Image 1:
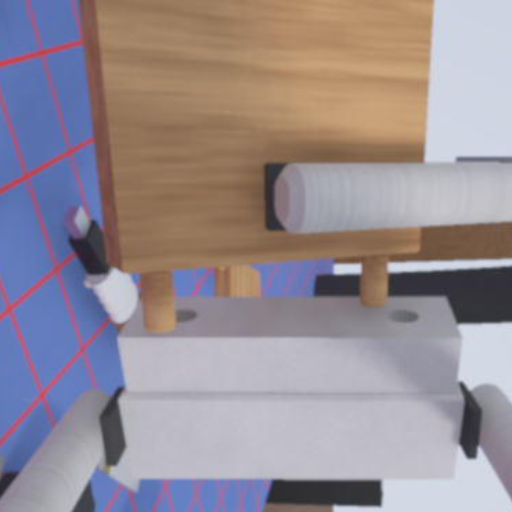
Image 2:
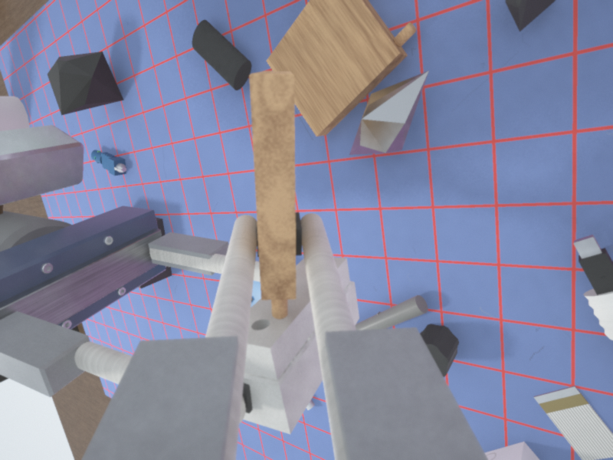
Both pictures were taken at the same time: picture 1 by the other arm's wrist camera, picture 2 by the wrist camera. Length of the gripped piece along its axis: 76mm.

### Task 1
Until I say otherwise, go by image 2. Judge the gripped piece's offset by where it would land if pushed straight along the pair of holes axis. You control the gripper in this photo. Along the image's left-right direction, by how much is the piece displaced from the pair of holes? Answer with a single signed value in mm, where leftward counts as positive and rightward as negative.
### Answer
+3.6 mm
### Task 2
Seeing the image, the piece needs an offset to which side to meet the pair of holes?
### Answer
The right
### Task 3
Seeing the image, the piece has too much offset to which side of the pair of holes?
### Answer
The left
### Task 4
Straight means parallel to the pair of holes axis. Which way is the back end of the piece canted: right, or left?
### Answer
It's canted right.
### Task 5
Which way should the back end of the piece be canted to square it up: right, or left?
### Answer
It should be canted left.
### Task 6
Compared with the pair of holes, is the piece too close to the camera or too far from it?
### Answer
Too far
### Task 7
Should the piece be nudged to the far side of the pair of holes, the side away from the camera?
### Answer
No
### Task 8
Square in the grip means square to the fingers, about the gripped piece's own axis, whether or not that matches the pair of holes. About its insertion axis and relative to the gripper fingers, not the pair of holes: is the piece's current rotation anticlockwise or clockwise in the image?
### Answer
clockwise
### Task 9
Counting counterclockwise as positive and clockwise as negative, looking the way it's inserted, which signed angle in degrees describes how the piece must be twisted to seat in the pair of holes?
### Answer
-29°
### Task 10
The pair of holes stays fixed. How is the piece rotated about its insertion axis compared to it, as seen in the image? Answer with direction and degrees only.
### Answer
counterclockwise 29 degrees
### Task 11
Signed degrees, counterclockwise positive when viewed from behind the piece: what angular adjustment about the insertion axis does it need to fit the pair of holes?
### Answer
-29
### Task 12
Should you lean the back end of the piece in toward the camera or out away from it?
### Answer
away
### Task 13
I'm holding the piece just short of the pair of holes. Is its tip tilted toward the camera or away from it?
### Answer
Away from the camera.
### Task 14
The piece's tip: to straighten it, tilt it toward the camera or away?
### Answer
Toward, by 6°.
